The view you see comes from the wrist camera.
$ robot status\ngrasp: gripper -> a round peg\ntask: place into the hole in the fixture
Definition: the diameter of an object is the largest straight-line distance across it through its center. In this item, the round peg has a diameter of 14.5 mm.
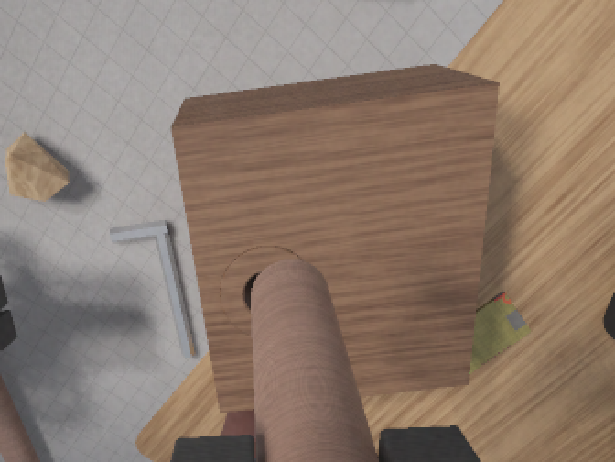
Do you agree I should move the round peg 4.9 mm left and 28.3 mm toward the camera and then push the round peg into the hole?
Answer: Not yet. That move goes the wrong way. Shift the round peg 4.9 mm left and 28.3 mm away from the camera. Then push it straight in.
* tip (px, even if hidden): [289, 293]
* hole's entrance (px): [267, 295]
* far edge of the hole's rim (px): [271, 317]
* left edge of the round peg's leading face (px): [261, 297]
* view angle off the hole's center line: 22°
